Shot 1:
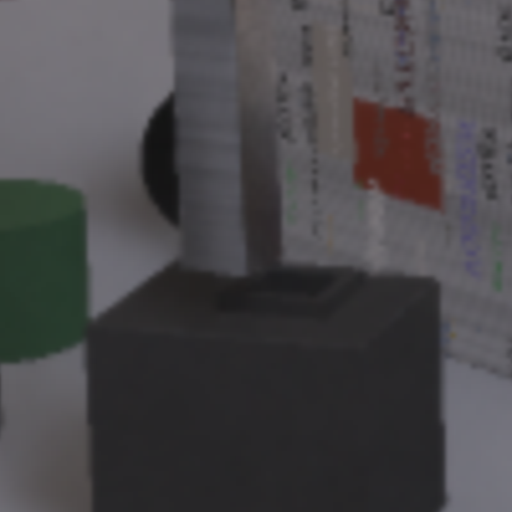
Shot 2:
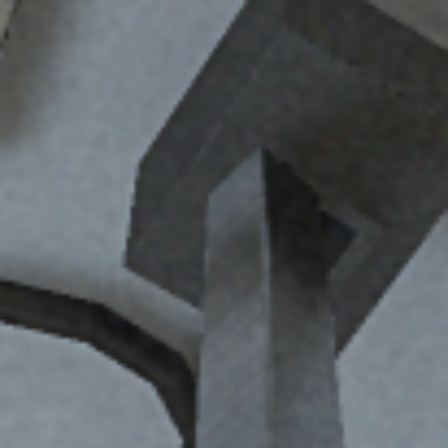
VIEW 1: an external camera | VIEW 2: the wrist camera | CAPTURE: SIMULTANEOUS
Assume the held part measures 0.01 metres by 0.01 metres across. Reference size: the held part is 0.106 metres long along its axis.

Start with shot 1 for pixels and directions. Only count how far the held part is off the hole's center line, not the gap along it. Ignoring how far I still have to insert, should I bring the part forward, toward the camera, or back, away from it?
I should bring it back.
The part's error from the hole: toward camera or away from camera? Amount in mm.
Toward camera, 6.4 mm.
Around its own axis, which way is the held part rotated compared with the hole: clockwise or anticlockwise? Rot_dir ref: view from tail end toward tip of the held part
Clockwise
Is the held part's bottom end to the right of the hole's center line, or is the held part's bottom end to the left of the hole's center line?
Left
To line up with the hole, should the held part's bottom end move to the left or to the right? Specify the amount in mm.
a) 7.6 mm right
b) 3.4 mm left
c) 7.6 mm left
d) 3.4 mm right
a
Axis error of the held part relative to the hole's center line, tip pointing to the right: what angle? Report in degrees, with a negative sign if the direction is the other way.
0
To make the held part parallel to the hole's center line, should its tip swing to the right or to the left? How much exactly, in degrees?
0 degrees
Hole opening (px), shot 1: (291, 280)
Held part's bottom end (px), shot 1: (232, 261)
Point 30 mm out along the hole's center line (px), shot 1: (282, 59)
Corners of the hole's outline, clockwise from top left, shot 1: (241, 289), (269, 266), (341, 272), (314, 295)
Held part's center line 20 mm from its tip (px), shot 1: (226, 112)
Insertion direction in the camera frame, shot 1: [0.04, 0.99, 0.10]
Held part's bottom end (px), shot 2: (263, 198)
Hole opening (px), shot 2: (302, 245)
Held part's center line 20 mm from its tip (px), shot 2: (265, 278)
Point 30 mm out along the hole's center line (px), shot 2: (312, 374)
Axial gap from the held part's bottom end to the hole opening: 4.8 mm
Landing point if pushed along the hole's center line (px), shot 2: (262, 181)
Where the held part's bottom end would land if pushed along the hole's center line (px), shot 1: (234, 298)
